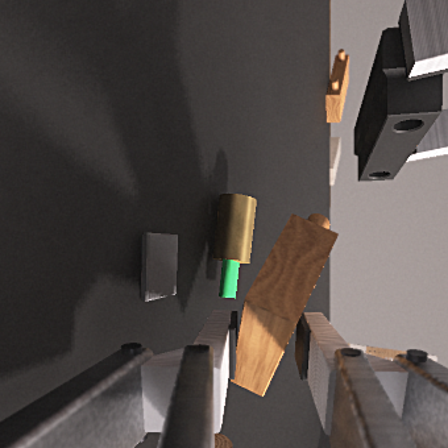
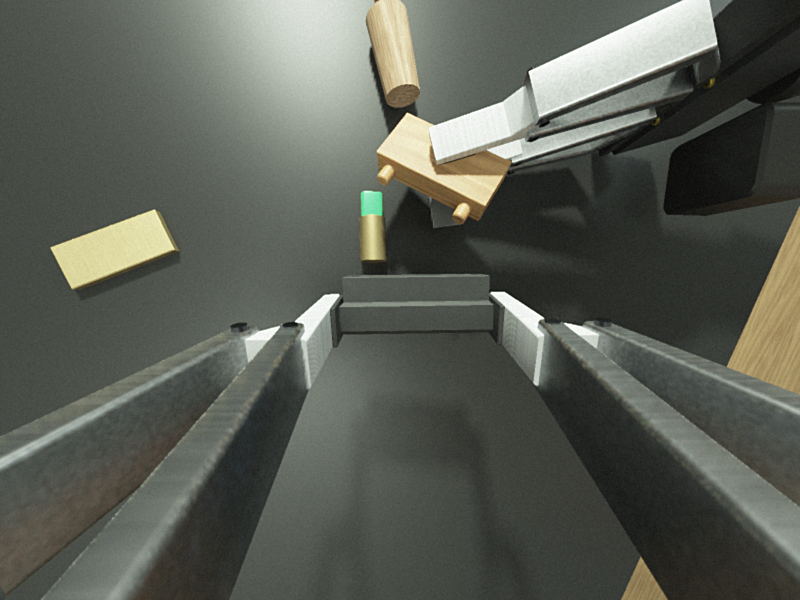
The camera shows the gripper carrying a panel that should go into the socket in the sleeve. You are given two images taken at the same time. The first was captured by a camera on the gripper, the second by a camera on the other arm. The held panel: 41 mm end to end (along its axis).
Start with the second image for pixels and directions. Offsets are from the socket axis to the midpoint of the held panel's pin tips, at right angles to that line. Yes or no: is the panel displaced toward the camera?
No
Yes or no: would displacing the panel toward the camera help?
Yes
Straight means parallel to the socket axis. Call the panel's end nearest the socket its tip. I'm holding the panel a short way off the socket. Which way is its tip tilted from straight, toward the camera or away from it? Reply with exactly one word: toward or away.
toward
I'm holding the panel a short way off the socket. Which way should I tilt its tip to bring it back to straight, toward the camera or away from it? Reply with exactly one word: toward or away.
away
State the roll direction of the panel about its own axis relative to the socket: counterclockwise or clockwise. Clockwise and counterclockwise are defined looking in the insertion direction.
Clockwise
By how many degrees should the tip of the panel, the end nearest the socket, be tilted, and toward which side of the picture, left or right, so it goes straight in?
31° to the right
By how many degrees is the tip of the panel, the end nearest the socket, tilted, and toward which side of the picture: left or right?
31° to the left
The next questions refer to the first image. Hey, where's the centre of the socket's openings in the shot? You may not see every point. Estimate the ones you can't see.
[391, 154]
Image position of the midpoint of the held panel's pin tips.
[303, 263]
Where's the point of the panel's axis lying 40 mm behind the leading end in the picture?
[256, 356]
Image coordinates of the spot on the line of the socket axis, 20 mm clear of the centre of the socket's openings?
[391, 212]
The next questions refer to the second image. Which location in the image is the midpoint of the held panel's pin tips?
[419, 200]
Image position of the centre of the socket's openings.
[415, 275]
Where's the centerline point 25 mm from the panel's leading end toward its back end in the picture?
[442, 166]
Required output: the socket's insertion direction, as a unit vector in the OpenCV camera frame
[0.01, 0.99, 0.13]
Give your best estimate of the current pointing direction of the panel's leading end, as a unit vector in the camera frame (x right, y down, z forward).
[-0.51, 0.81, -0.28]
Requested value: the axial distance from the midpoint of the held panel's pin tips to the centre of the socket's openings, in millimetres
37.4 mm
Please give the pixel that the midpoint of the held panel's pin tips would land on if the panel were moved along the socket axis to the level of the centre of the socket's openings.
[419, 272]
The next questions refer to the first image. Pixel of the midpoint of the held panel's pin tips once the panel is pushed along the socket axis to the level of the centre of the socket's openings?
[301, 156]
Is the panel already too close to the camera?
Yes
